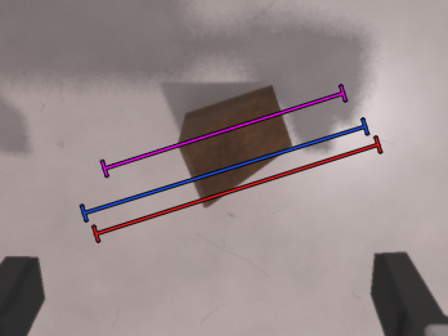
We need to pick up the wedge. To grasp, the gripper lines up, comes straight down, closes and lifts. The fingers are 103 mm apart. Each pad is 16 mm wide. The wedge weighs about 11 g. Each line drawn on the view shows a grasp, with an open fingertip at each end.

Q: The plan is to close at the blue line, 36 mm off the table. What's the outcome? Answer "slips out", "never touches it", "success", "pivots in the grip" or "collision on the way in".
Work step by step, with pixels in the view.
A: Open fingertips: [84, 213] and [365, 126]
Way in: clear.
Between the pads: nothing. They close 3 mm short of it.
Answer: never touches it
